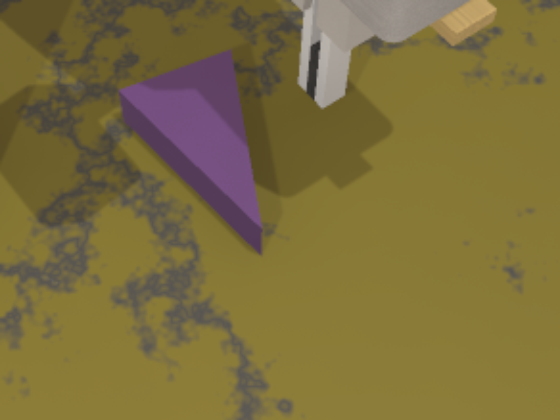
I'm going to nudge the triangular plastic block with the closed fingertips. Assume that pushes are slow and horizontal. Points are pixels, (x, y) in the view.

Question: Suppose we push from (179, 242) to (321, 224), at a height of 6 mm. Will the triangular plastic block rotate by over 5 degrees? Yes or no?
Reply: Yes
